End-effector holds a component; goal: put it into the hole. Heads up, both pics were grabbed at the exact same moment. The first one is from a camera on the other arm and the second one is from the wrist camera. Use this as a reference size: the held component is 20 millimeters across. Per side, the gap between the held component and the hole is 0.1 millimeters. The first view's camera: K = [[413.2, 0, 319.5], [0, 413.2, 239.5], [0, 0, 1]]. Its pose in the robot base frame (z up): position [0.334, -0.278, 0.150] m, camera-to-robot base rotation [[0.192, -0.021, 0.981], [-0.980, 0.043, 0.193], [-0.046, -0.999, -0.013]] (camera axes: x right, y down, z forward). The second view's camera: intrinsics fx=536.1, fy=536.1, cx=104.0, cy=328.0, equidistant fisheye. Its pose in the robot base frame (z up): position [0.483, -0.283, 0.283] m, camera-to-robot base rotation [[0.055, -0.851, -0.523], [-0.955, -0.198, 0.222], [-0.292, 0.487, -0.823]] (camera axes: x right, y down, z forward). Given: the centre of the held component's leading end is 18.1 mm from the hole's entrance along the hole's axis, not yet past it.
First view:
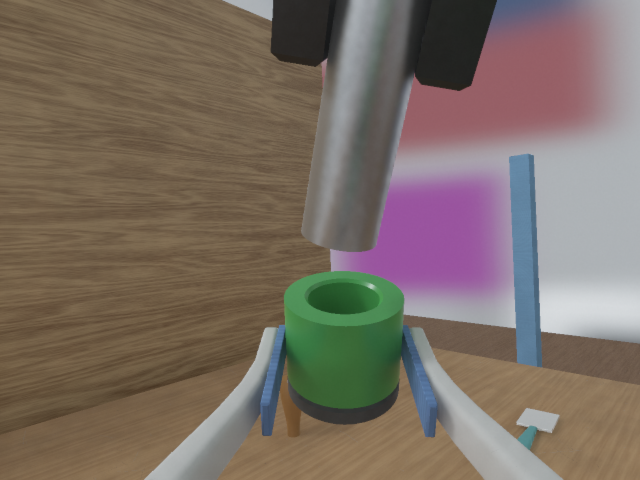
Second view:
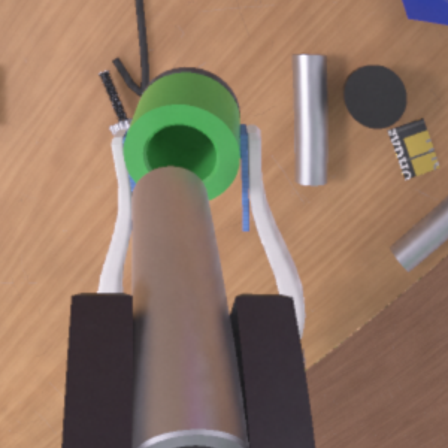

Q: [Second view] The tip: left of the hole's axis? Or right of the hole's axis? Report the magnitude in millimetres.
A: 0.9 mm left
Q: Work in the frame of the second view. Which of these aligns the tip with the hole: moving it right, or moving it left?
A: right
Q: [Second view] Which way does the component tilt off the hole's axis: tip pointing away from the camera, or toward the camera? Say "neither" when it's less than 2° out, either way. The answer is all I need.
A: neither
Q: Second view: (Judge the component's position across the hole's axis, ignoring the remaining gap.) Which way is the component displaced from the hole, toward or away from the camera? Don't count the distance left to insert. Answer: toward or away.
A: away
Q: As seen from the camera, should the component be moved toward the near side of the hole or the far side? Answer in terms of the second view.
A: near
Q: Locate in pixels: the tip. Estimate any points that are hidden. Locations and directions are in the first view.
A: (338, 236)
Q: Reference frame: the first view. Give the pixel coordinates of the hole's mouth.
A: (343, 294)
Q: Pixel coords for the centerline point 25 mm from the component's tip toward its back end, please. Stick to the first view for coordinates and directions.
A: (356, 140)
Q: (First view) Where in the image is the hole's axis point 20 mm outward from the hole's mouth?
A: (344, 227)
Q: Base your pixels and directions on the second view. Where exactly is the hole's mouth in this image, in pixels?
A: (181, 157)
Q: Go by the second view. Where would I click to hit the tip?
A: (169, 198)
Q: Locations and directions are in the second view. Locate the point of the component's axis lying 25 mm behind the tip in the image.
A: (175, 261)
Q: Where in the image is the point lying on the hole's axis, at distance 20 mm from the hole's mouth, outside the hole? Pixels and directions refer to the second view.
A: (173, 196)
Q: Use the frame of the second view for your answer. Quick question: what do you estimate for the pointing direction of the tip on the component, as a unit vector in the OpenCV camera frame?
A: [0.03, -0.75, 0.66]
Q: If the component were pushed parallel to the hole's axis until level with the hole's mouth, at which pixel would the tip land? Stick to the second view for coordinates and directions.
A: (176, 164)
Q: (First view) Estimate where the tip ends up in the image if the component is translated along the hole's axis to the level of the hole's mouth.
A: (338, 298)
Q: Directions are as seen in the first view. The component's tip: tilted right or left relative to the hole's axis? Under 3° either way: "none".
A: left
